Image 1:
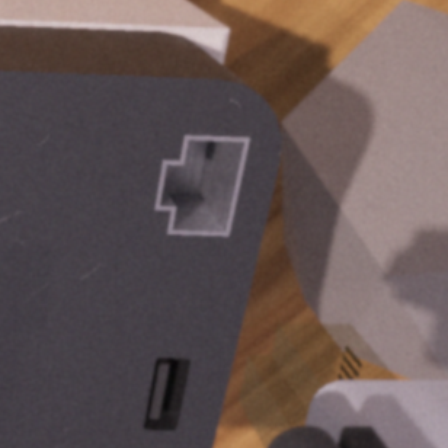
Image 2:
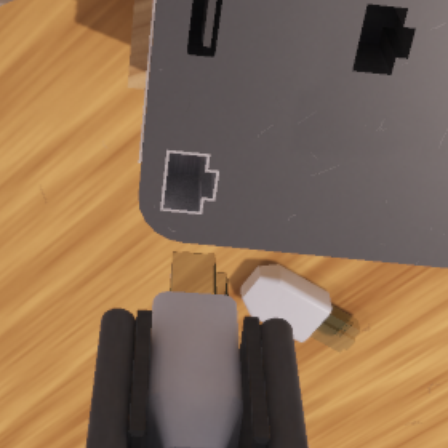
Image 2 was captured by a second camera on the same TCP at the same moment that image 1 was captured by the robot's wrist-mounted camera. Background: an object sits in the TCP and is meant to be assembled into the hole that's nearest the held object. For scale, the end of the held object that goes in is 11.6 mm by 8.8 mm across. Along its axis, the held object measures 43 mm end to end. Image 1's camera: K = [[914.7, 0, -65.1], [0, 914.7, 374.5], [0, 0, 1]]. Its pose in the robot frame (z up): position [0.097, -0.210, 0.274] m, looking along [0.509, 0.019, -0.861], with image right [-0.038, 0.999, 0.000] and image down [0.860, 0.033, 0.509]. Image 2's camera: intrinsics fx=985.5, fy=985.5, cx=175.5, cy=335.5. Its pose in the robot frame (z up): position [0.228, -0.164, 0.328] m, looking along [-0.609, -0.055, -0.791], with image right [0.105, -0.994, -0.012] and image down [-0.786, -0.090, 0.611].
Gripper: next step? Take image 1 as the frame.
Turn the object 2° clockwise, as seen from its tail end. Move the object 0.9 mm to the right and 4.6 mm toward the top of the picture. Then push it straight in.
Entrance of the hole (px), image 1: (207,187)
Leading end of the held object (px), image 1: (300,376)
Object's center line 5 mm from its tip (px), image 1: (319,405)
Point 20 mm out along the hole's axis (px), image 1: (253,246)
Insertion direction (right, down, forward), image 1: [0.00, -0.51, 0.86]
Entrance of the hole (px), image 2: (184,182)
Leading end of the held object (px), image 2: (191,282)
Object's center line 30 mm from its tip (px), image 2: (191,409)
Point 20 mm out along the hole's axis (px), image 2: (184,237)
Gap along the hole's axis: 40.6 mm
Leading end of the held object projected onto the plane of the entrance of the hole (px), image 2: (191,161)
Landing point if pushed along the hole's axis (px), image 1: (195,220)

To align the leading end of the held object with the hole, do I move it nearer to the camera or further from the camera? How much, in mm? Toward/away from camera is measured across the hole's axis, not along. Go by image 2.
Further, 4.6 mm

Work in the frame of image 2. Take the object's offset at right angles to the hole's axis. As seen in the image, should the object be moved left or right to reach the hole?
Left

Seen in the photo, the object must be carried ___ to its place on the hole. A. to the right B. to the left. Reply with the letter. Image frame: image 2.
B
